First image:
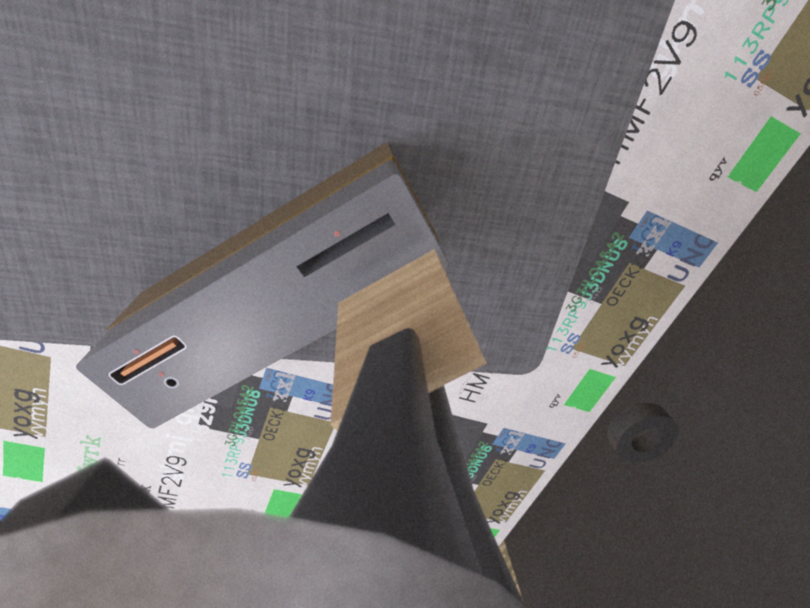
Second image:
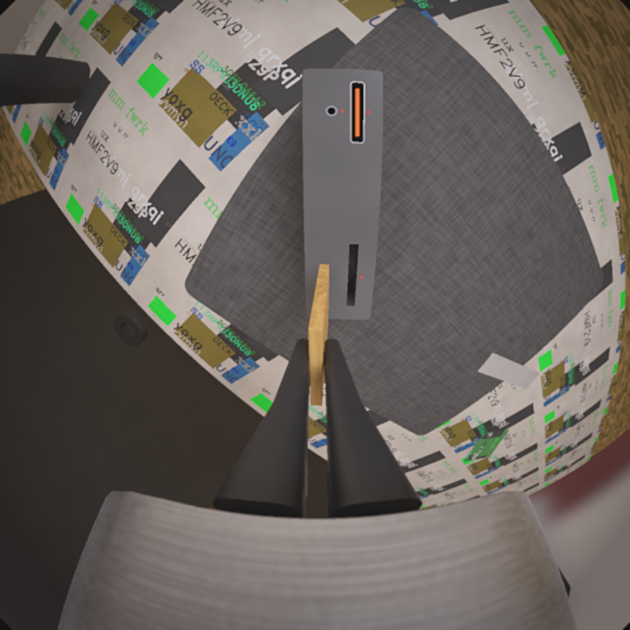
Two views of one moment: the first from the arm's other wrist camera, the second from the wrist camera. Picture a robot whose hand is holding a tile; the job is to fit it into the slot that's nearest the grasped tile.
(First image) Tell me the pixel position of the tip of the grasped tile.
[388, 281]
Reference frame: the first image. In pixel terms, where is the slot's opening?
[345, 245]
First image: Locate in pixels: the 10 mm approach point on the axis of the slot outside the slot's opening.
[344, 256]
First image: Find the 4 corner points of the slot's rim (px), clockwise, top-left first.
[295, 266], [388, 212], [395, 224], [304, 277]
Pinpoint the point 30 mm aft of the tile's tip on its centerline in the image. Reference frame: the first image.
[395, 325]
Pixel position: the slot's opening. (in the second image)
[352, 276]
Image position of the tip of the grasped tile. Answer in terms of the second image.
[324, 297]
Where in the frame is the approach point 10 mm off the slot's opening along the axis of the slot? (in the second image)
[353, 283]
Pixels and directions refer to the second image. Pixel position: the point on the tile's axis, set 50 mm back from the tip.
[318, 353]
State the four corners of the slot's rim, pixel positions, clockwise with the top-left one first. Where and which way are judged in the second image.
[349, 243], [358, 244], [354, 306], [346, 305]
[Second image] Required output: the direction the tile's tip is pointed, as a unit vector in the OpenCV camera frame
[0.07, -0.52, 0.85]
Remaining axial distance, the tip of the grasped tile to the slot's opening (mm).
11.2 mm
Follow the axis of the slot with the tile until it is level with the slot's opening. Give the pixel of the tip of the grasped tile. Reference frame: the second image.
[325, 288]
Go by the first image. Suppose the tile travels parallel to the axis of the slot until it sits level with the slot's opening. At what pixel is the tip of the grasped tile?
[386, 268]
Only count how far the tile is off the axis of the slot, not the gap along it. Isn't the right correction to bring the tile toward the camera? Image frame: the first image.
Yes
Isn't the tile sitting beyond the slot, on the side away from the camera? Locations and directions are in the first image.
Yes
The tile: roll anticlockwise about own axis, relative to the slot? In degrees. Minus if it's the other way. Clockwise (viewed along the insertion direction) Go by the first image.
0
